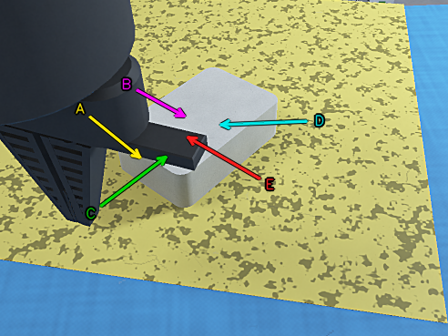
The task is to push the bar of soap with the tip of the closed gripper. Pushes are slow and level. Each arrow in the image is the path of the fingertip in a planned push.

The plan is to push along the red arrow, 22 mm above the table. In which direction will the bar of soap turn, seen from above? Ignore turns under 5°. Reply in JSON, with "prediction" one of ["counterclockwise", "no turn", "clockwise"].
{"prediction": "clockwise"}

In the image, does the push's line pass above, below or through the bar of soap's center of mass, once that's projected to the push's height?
Below it

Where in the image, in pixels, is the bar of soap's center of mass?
[199, 131]

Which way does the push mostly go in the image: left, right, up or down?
left

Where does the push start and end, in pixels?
From [259, 178] to [188, 137]
